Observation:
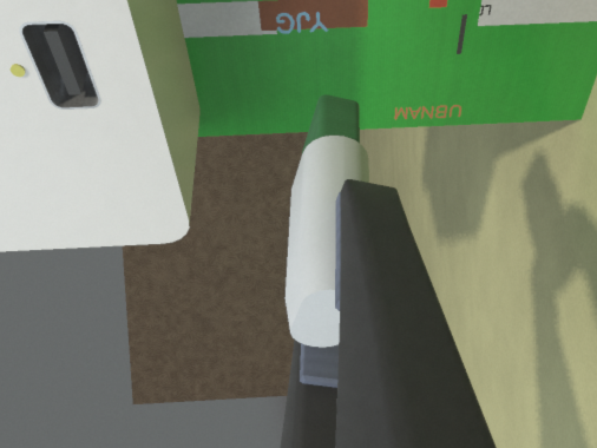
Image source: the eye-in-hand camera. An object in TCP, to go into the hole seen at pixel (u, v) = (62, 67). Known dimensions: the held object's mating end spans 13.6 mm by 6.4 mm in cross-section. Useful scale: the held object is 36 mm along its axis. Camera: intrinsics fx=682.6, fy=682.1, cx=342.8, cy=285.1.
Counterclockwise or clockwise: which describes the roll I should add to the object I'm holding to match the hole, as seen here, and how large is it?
Counterclockwise, 15.6°.
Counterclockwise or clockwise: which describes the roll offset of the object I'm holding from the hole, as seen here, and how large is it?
Clockwise, 15.6°.
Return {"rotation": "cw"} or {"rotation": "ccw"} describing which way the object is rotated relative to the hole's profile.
{"rotation": "cw"}
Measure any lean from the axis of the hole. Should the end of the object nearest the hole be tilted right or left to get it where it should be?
left
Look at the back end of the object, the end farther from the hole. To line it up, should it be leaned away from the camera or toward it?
Toward it
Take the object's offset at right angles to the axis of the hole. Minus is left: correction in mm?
-40.3 mm
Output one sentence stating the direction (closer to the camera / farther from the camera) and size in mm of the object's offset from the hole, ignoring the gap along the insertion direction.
The object is 2.0 mm farther from the camera.
